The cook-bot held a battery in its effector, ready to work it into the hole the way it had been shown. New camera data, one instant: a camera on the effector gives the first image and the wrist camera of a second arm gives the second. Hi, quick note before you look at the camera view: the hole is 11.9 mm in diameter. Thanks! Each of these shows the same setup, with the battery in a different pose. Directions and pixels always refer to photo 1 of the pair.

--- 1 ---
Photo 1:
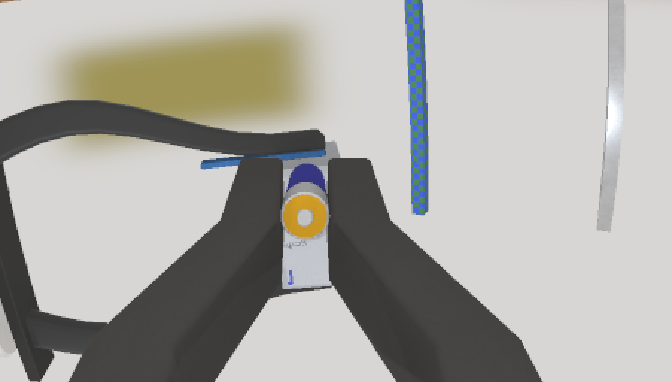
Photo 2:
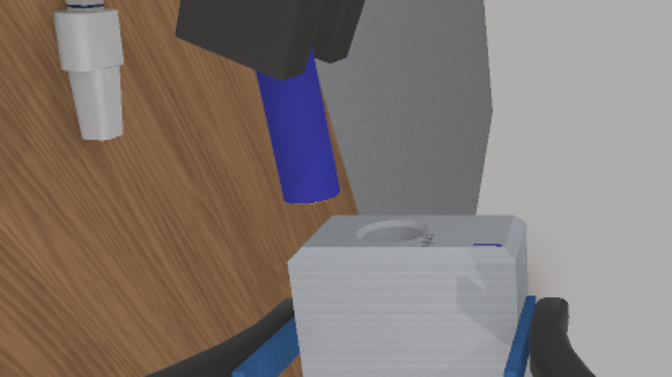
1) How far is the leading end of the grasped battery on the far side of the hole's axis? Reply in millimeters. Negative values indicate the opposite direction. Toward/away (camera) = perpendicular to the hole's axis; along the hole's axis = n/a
-14.9
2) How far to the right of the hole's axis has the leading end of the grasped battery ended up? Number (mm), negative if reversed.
-0.8
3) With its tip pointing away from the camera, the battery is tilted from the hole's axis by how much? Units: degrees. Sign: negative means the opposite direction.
+4
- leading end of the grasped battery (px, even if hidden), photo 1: (306, 180)
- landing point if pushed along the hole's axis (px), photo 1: (306, 175)

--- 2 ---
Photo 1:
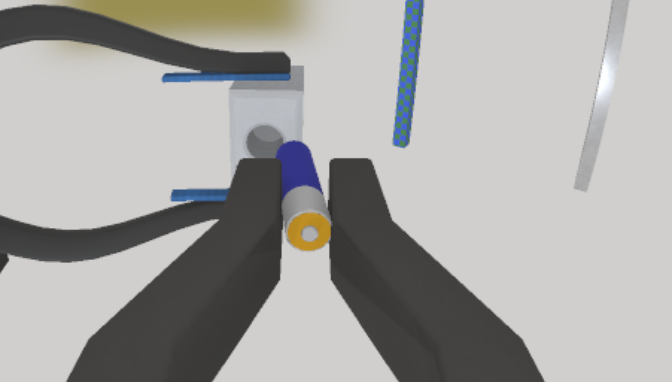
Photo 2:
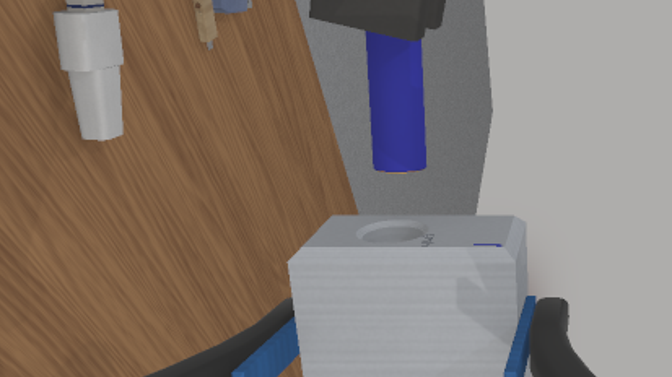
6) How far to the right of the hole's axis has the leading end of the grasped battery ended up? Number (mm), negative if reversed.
+9.3
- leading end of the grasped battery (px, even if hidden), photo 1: (293, 156)
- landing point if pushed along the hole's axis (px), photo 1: (294, 145)

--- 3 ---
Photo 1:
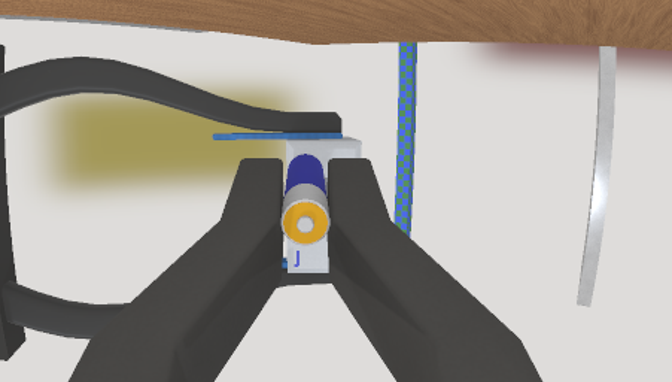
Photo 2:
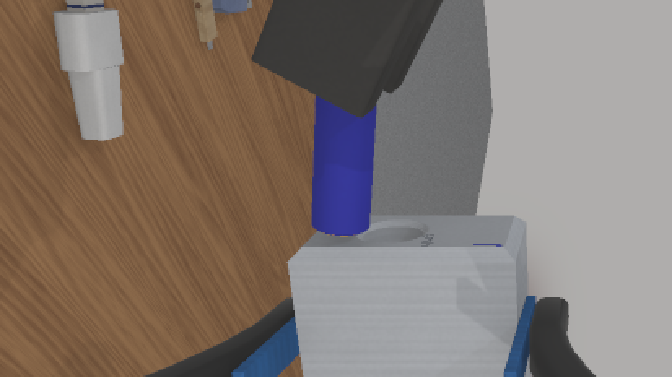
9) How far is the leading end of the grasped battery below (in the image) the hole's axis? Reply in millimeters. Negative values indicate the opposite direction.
-8.2
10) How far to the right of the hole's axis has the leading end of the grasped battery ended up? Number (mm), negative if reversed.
-5.6
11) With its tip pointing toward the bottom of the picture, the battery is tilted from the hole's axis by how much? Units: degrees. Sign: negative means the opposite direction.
-9
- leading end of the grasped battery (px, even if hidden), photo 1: (305, 170)
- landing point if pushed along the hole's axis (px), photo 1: (305, 169)

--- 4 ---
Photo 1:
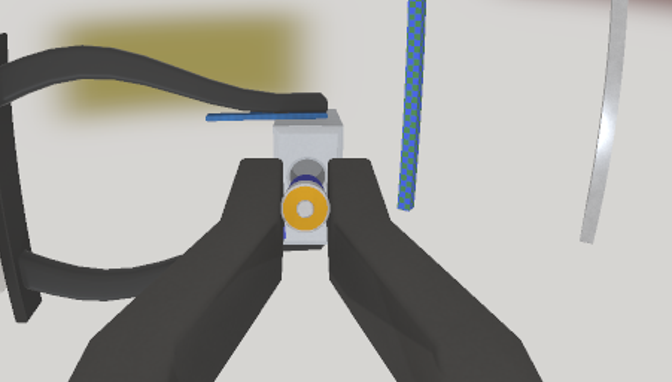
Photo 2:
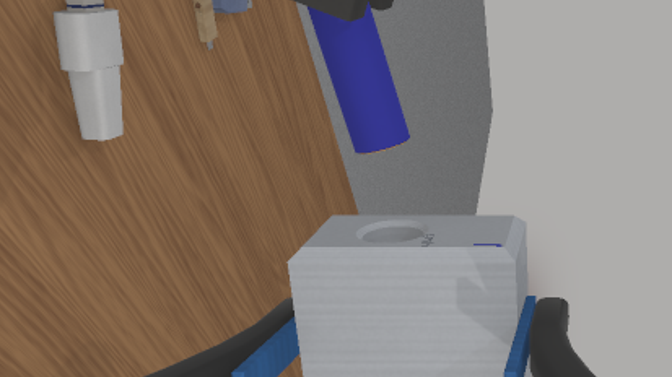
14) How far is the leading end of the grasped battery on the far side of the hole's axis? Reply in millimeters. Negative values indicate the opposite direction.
-0.2
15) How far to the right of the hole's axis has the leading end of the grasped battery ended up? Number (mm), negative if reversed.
-0.4
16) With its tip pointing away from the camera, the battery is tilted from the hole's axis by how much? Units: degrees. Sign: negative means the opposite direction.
+13
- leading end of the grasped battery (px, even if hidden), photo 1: (306, 191)
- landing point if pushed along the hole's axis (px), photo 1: (306, 176)
